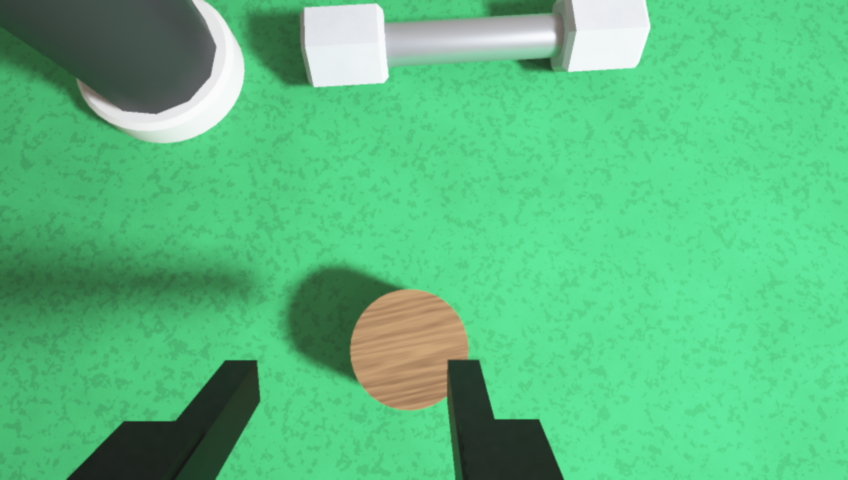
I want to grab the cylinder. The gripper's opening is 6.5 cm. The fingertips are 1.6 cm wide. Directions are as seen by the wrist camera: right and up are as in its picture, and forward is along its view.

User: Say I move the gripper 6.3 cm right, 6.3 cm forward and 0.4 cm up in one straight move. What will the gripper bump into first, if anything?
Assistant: The cylinder

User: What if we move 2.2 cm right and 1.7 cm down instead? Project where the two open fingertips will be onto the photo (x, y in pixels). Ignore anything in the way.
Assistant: [322, 429] and [509, 428]

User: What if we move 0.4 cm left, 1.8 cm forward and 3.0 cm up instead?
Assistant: [264, 287] and [433, 287]
